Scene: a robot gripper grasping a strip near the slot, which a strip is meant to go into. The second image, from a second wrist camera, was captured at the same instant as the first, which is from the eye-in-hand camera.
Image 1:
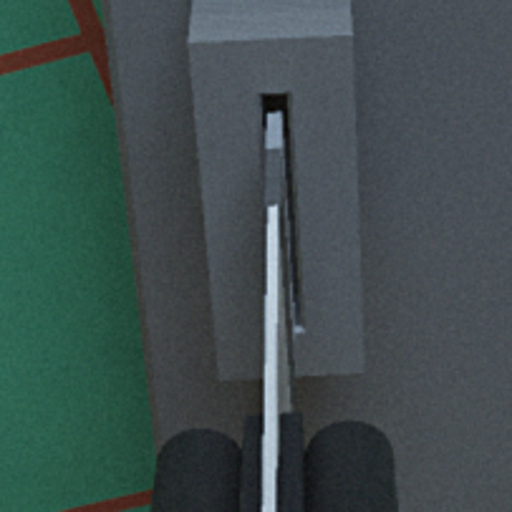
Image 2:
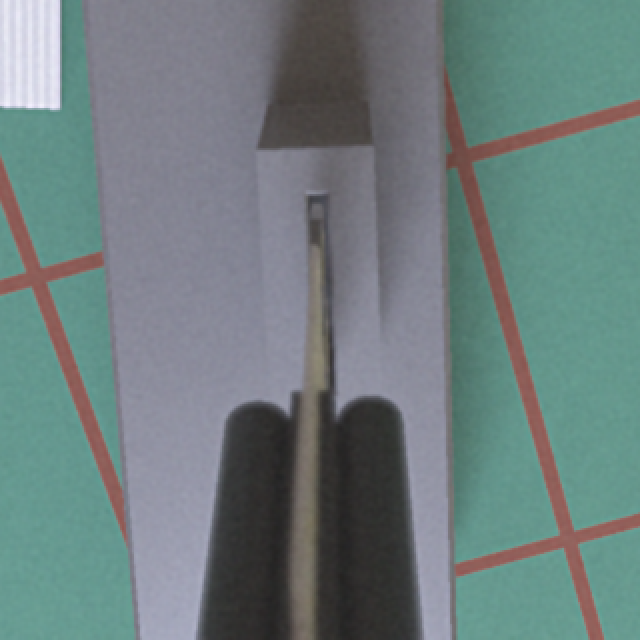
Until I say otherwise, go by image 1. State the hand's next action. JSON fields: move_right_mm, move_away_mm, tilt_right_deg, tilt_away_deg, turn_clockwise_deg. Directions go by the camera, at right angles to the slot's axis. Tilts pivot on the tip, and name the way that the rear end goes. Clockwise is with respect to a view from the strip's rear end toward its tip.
{"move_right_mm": 0.0, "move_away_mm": 0.0, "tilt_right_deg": 0, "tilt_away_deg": 0, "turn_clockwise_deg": 0}

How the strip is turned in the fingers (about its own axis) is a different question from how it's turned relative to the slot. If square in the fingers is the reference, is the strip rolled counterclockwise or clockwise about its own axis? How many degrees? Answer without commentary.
0 degrees
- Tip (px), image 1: (281, 229)
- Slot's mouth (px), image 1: (281, 218)
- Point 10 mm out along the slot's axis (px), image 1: (281, 316)
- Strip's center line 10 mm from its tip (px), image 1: (281, 329)
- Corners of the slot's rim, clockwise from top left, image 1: (260, 97), (287, 96), (301, 328), (276, 330)
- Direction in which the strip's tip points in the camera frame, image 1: [-0.04, -0.45, 0.89]
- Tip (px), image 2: (321, 301)
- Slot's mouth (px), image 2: (321, 295)
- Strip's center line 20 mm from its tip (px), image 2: (317, 413)
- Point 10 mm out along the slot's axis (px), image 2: (320, 344)
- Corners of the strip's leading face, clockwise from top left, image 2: (311, 203), (322, 203), (330, 395), (320, 396)
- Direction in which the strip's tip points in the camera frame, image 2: [-0.04, -0.19, 0.98]
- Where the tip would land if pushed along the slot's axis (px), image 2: (321, 295)
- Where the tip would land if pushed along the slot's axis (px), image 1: (281, 218)
